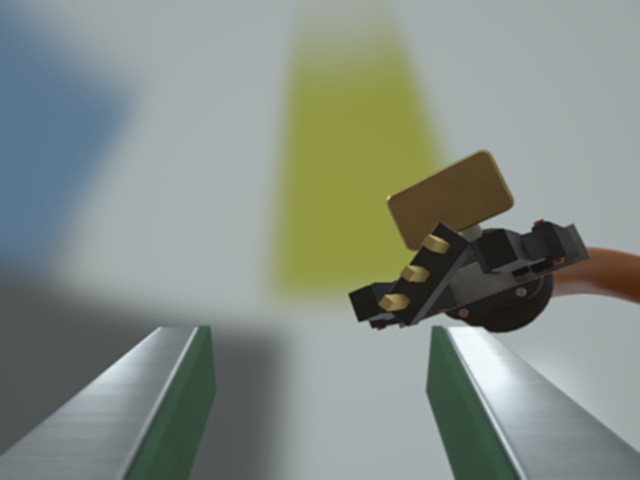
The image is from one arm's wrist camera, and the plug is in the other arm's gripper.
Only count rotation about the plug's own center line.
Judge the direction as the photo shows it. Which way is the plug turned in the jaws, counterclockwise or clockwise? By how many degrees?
31 degrees counterclockwise

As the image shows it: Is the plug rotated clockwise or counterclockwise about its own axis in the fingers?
Counterclockwise

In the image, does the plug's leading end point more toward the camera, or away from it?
Toward

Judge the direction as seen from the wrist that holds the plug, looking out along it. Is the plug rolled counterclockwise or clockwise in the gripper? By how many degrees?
31 degrees clockwise

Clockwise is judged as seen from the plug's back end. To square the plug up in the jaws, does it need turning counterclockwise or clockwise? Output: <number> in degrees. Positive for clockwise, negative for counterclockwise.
-31
